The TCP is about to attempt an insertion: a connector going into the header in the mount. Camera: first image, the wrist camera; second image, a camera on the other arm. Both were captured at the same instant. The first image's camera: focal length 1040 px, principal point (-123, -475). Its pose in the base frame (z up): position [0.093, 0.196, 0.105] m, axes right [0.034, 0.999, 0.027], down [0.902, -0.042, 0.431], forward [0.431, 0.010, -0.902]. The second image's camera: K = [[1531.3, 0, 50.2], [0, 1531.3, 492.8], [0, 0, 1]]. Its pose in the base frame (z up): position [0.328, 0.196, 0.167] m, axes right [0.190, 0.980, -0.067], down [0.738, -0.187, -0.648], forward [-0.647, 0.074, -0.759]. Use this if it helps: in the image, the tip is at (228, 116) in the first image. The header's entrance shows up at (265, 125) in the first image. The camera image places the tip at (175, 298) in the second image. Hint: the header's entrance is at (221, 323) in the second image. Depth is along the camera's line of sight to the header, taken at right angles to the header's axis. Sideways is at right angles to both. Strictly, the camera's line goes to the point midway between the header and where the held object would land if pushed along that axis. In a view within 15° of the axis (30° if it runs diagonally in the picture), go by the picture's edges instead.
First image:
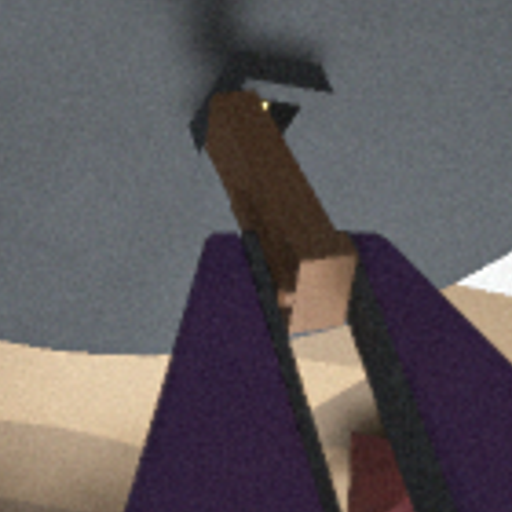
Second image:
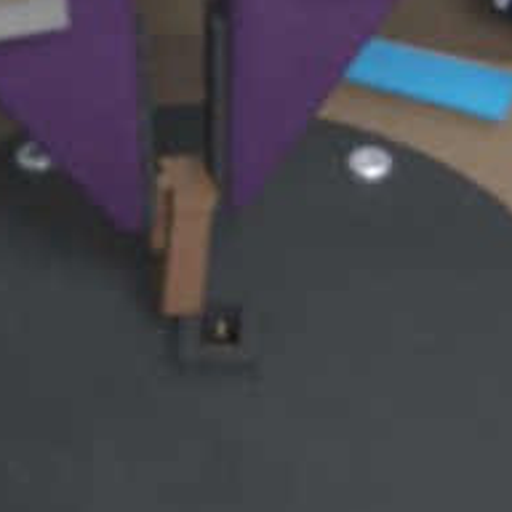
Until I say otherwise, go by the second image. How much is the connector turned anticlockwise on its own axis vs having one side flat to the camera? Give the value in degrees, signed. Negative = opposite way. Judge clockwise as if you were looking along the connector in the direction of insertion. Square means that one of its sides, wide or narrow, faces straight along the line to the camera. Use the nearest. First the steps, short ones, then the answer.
Across its tip, its midline runs from (157, 300) to (193, 297)
Square to the camera, that would run from (157, 297) to (193, 300)
So it's rolled about 15° anticlockwise
So: 15

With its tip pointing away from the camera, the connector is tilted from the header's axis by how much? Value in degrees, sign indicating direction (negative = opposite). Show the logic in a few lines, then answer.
If it were straight, the connector would be seen about 48° from end-on
It's seen about 55° from end-on
Its tail end leans 55 - 48 = 7° further from the camera, so its tip points nearer to the camera
So: -7

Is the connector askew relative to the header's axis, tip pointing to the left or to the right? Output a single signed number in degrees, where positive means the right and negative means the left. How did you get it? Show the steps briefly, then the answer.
Tip at (175, 298)
10 mm back along its center line: (182, 229)
If it were straight, that would be at (175, 235)
The difference has a component of 6.8 px to the right
At about 8.49 px/mm, that's 6.8 / 8.49 = 0.8 mm
Its tail end leans asin(0.8 / 10) = 5° that way, so its tip points to the left
So: -5

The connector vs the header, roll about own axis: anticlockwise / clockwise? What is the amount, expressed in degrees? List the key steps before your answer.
Across its tip, its midline runs from (157, 300) to (193, 297)
Matched to the header, that would run from (157, 297) to (193, 300)
So it's rolled about 16° anticlockwise
So: anticlockwise, 16 degrees
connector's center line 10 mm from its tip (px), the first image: (279, 212)
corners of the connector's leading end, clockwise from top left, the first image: (210, 92), (254, 86), (246, 140), (203, 146)
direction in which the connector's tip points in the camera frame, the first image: [-0.13, -0.32, 0.94]
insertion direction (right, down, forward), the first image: [-0.03, -0.43, 0.90]
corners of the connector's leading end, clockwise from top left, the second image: (151, 284), (187, 281), (199, 314), (163, 316)
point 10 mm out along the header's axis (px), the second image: (222, 260)
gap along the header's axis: 1.6 mm
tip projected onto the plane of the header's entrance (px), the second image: (175, 308)
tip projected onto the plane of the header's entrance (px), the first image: (223, 101)
